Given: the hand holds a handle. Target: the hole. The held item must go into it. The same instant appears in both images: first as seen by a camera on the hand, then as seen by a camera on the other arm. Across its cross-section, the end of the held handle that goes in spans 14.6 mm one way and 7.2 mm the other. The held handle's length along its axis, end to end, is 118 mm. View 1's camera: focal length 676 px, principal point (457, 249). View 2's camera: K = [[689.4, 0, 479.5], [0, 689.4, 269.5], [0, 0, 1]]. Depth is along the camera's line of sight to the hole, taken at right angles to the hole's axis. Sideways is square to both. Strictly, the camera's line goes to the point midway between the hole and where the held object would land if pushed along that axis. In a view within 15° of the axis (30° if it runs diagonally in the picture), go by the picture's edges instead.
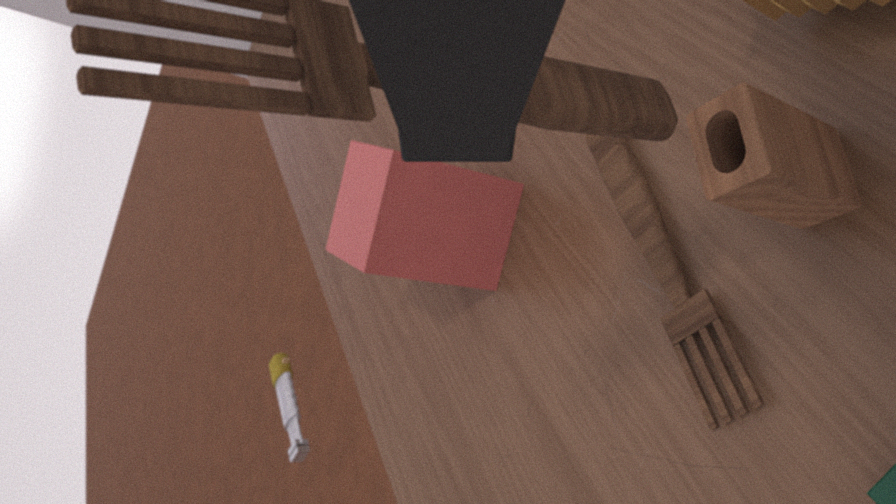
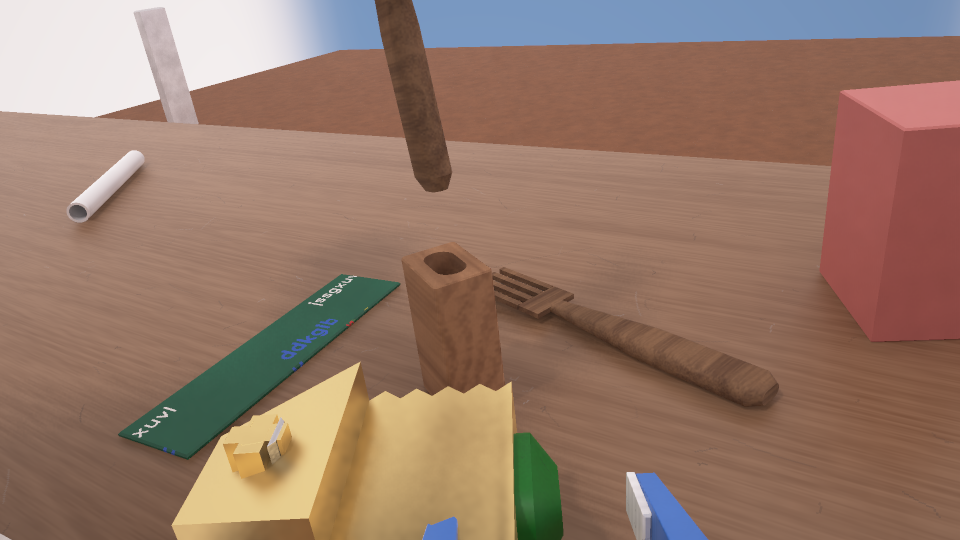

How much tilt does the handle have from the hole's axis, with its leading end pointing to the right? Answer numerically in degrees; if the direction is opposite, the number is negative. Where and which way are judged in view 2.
5

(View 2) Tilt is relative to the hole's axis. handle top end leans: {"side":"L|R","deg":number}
{"side":"L","deg":5}

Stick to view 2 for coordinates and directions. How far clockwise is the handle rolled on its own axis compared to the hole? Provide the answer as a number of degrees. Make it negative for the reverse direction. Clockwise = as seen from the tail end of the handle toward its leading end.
-1

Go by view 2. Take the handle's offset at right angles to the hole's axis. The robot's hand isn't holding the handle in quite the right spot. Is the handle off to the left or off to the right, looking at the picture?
It's off to the right.

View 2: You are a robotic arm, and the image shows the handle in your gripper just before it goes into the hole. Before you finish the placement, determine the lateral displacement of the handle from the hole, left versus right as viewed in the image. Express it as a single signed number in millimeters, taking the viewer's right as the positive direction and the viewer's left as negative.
+0.7 mm

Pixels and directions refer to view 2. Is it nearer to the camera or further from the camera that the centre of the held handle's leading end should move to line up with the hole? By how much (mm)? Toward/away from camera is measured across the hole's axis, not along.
Further, 1.7 mm

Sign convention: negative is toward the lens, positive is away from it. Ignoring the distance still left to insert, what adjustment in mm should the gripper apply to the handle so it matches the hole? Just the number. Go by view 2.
1.7

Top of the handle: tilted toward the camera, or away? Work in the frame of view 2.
Away

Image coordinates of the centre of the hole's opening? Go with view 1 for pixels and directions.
(725, 141)

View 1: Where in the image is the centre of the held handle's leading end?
(666, 111)

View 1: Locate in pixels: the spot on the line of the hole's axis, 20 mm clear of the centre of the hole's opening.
(673, 120)

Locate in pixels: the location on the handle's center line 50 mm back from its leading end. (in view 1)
(506, 86)

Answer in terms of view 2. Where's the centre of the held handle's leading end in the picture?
(436, 189)

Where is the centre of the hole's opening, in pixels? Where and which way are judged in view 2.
(444, 262)

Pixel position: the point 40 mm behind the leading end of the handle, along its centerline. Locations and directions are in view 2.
(400, 31)

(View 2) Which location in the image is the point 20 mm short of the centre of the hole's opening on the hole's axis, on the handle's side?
(434, 195)

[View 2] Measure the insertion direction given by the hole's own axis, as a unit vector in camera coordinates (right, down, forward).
[0.11, 0.89, 0.43]

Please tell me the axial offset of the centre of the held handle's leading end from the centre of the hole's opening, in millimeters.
22.0 mm

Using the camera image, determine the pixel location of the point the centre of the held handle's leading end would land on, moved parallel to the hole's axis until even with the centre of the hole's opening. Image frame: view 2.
(447, 265)

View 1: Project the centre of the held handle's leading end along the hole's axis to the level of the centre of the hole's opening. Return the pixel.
(722, 135)

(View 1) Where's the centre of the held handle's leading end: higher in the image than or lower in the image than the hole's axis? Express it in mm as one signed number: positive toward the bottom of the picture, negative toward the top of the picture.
-1.2

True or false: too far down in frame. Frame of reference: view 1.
False
